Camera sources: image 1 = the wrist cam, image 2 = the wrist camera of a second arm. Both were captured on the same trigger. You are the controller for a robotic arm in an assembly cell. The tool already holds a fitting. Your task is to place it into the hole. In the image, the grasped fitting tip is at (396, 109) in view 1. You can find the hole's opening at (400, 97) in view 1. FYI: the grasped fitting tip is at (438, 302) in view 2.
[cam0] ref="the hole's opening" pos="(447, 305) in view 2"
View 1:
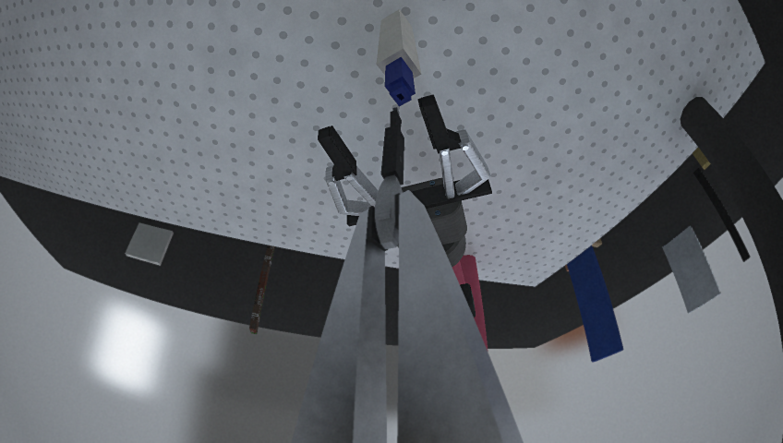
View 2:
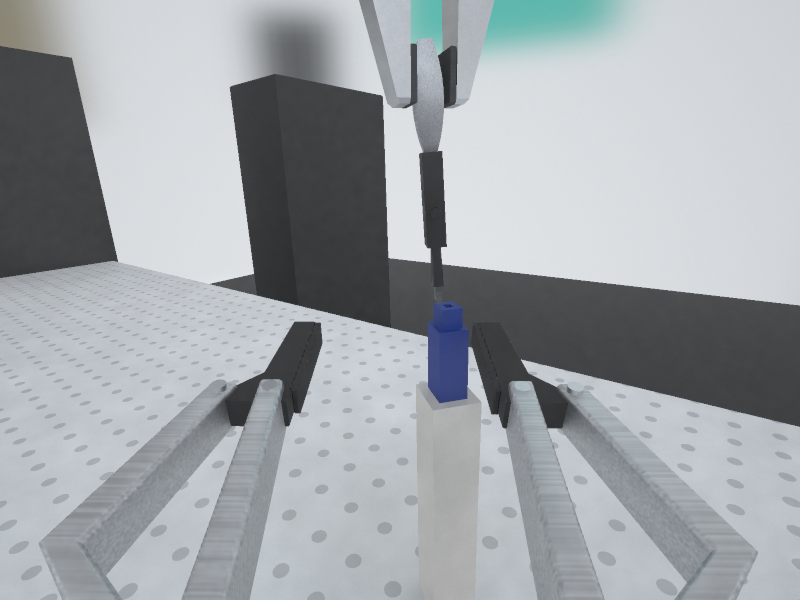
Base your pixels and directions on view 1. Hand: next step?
Tilt the fitting's back end 3° to the right and 3° toward the viewer, pivoting on its tip. Roll it 12° anticlockwise, as seen from its back end. Move the fitting 2.7 mm to the right and 6.3 mm toward the viewer. Then slide it straight in.
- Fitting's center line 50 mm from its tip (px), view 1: (392, 170)
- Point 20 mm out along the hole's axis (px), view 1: (401, 115)
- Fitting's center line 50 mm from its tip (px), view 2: (431, 169)
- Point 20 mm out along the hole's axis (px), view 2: (448, 257)
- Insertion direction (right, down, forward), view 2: [0.03, 0.96, 0.29]
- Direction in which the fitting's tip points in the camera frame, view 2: [0.09, 0.94, 0.32]
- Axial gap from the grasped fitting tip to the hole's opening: 3.2 mm
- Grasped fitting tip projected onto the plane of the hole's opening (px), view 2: (438, 309)
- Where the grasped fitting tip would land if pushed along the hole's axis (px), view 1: (396, 106)
